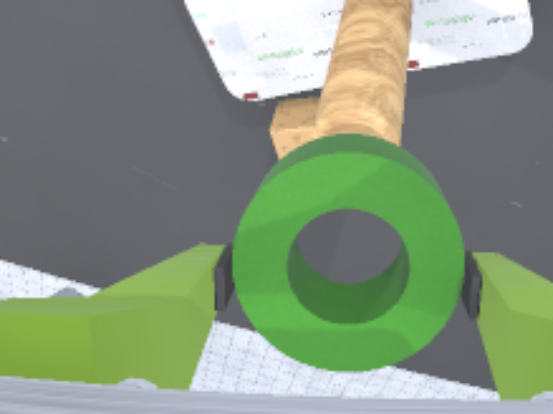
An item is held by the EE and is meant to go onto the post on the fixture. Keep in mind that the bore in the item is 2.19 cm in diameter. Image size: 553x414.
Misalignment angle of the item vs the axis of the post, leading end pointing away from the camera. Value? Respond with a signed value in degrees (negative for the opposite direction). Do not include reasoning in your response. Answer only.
+30
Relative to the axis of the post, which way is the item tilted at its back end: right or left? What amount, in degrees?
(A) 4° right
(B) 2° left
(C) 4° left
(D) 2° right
D
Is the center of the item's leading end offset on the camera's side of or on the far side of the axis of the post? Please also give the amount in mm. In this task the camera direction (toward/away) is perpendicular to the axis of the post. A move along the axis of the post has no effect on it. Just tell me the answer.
11.9 mm to the far side
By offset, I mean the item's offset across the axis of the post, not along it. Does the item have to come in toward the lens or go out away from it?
in
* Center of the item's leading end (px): [349, 233]
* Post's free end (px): [354, 151]
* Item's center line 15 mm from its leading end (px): [348, 256]
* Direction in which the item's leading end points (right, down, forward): [0.01, -0.32, 0.95]
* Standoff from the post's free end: 12.1 mm
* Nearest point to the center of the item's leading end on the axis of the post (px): [347, 190]
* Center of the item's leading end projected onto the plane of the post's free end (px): [355, 193]
